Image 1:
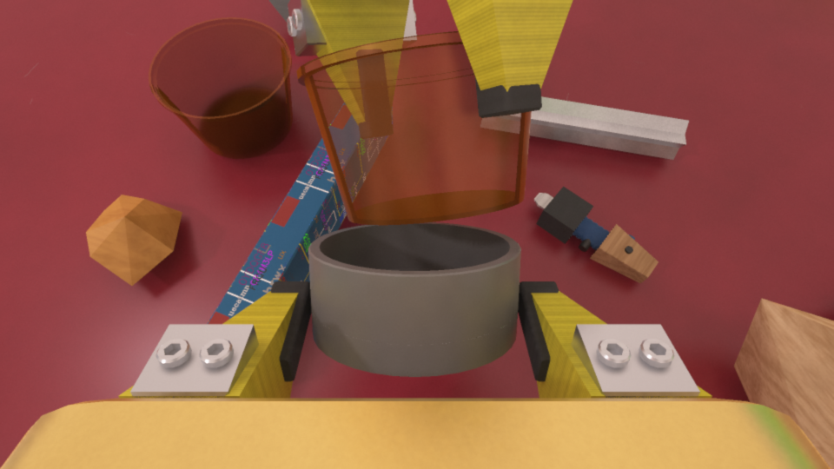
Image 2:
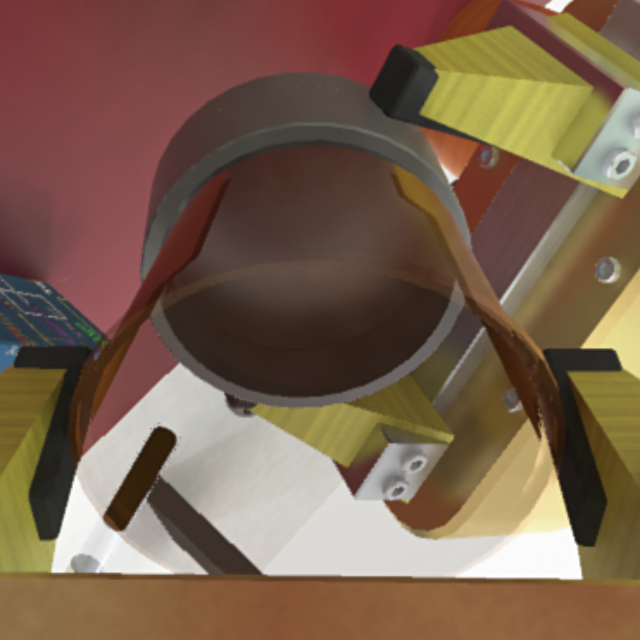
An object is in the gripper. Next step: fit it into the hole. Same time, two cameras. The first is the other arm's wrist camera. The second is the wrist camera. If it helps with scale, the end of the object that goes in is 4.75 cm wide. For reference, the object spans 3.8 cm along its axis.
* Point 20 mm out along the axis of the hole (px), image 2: [317, 347]
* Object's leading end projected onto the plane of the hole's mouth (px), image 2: [310, 248]
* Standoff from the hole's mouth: 9.5 mm
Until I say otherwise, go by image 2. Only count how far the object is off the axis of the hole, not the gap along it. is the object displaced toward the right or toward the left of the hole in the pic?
toward the right
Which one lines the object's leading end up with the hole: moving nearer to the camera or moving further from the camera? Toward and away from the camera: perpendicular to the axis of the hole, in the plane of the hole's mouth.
Further
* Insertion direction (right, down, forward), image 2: [-0.06, -0.52, 0.85]
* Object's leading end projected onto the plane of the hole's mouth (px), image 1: [434, 240]
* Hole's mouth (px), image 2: [307, 279]
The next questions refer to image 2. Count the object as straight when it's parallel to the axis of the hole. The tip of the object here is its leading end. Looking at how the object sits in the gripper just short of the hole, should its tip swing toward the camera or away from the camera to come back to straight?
Its tip should swing 5° away from the camera.
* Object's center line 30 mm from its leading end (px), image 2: [314, 413]
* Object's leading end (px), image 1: [435, 206]
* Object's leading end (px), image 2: [314, 278]
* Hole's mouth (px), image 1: [414, 242]
